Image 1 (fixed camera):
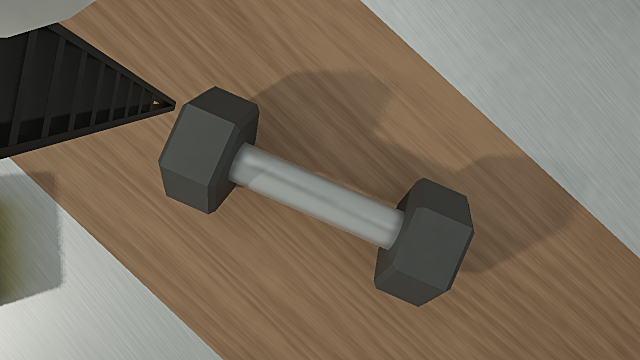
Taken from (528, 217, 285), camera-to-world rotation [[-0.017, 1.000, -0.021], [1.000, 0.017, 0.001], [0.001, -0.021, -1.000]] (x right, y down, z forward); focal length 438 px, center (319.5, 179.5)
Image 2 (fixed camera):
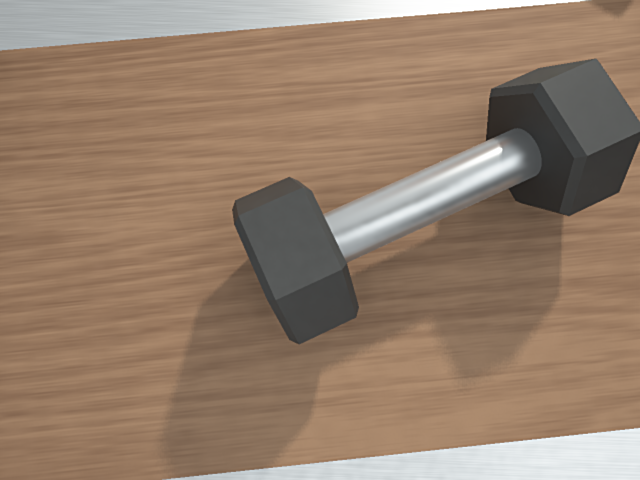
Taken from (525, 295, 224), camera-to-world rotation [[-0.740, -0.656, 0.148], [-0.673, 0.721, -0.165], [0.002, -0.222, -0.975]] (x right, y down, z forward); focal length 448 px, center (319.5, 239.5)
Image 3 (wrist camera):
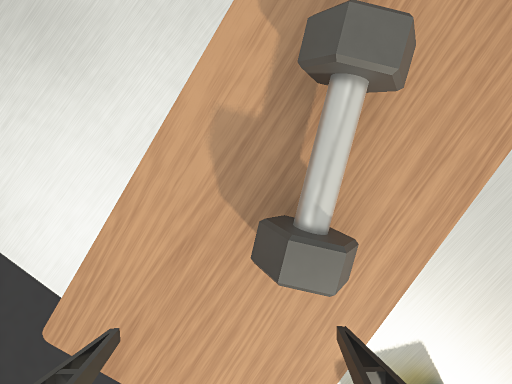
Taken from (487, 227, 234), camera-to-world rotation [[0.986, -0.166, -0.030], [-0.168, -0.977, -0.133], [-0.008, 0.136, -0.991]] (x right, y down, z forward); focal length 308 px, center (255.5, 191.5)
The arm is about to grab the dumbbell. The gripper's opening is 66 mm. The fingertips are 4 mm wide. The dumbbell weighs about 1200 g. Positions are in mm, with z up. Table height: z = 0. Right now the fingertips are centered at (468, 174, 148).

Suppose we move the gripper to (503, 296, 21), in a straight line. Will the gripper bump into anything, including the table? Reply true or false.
true

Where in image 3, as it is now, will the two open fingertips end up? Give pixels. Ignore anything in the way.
(214, 41) and (315, 40)

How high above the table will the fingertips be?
21 mm
